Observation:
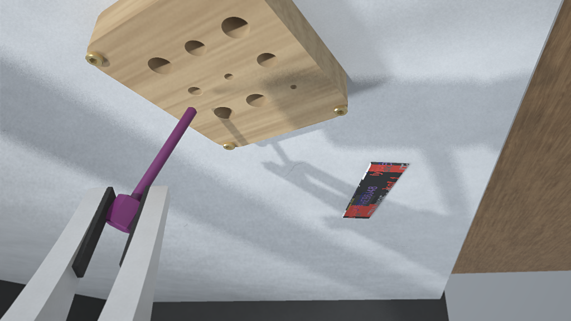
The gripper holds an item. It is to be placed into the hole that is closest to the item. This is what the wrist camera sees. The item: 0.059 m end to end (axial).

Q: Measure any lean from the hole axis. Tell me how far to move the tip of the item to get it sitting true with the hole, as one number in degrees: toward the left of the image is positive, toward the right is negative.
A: 20°

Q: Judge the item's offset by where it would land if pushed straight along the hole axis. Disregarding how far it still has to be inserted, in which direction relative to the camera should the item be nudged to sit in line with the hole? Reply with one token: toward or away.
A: toward

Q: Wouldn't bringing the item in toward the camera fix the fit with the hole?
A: Yes
